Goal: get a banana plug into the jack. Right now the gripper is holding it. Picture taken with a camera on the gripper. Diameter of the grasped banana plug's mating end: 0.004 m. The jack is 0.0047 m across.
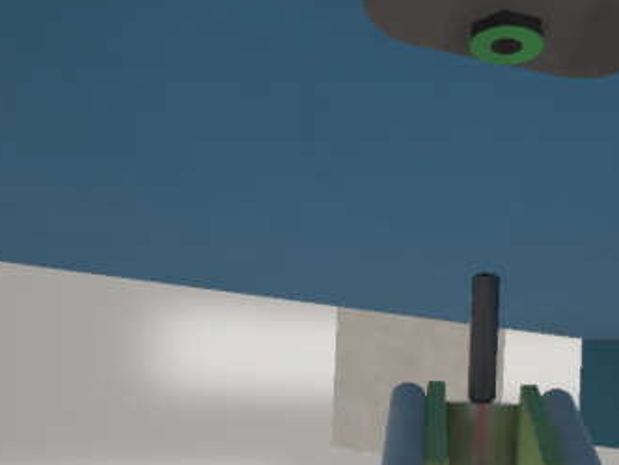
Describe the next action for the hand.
Move the banana plug 1.5 mm right and 1.5 mm to the far side. Then guide it straight in.

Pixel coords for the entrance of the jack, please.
(506, 46)

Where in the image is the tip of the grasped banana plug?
(486, 274)

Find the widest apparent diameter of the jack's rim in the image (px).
33 px

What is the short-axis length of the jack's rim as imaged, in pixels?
17 px

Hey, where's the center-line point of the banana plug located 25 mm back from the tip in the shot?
(479, 452)

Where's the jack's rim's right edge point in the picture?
(522, 46)

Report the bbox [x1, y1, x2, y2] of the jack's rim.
[490, 37, 522, 54]

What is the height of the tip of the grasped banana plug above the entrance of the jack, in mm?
33.0 mm

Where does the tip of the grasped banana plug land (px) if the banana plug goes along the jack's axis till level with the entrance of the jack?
(495, 40)

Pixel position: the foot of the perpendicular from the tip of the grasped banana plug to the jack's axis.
(497, 276)

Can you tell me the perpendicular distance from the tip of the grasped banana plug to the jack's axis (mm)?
2.1 mm
